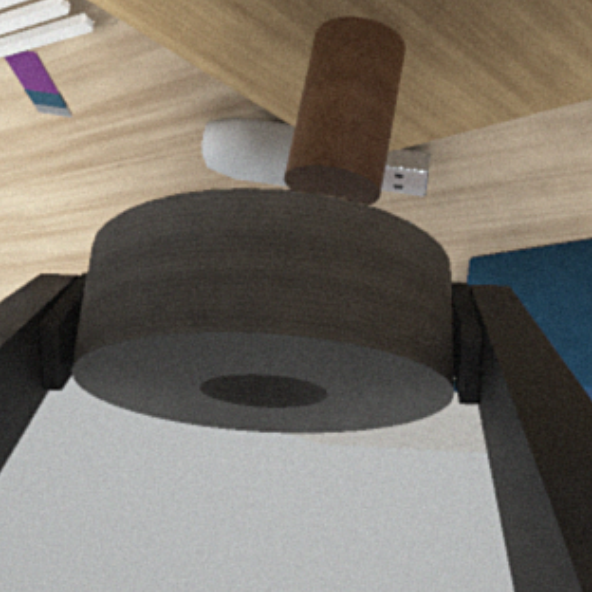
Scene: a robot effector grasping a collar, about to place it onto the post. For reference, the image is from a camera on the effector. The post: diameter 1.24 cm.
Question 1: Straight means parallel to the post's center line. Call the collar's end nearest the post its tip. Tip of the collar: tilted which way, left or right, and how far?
7.7° to the left
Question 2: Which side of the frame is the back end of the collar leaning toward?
Right
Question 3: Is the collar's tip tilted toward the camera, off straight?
No.
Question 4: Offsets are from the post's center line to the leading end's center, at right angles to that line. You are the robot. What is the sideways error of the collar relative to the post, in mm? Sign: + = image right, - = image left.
-5 mm
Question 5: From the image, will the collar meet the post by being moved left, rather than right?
No
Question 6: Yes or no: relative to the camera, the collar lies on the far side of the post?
No
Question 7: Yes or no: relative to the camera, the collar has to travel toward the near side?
No
